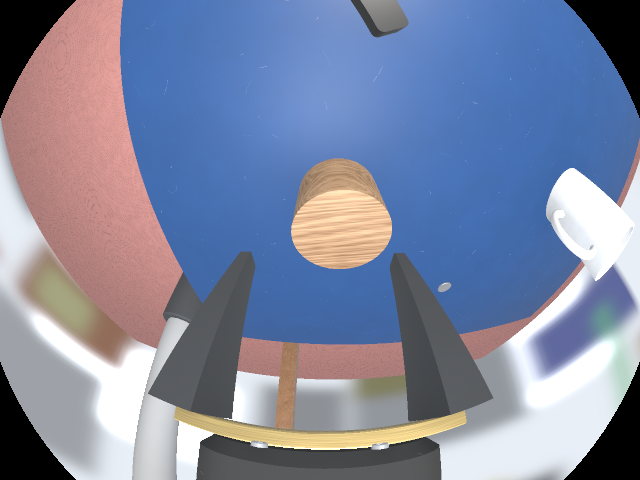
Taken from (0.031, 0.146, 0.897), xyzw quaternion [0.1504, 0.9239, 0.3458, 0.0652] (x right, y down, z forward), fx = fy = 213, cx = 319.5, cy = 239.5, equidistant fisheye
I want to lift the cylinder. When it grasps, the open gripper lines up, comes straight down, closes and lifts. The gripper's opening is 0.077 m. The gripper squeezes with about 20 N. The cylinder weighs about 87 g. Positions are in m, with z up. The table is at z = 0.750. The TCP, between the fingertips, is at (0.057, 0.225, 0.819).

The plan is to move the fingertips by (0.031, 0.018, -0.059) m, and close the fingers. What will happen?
A finger hits the cylinder on the way in.

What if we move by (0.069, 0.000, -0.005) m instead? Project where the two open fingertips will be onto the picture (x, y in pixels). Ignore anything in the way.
(181, 271) and (280, 277)

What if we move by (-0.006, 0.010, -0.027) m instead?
(278, 237) and (392, 238)

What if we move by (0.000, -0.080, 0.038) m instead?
(103, 164) and (390, 128)

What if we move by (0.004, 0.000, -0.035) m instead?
(261, 222) and (374, 223)
